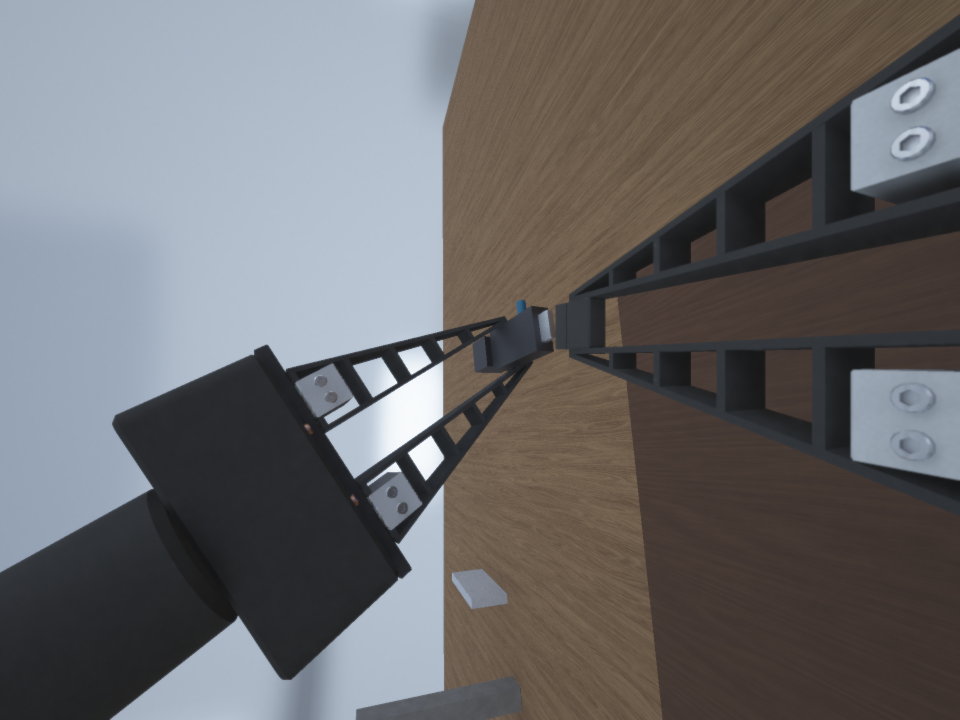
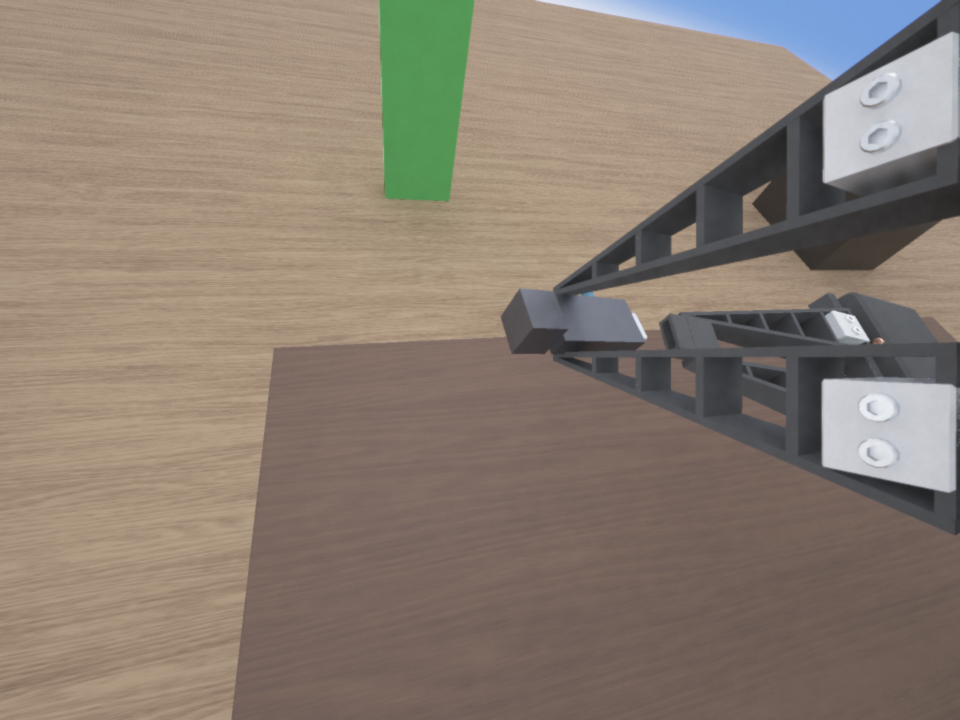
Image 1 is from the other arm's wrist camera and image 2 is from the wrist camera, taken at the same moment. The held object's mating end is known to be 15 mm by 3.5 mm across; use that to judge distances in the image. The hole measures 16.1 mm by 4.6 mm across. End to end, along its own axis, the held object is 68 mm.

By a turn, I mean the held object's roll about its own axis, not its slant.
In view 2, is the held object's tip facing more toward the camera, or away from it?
Away
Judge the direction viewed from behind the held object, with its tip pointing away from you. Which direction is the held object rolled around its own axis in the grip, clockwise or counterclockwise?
Counterclockwise
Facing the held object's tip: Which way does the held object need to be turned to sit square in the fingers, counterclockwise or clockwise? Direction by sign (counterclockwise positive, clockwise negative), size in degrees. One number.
30.8
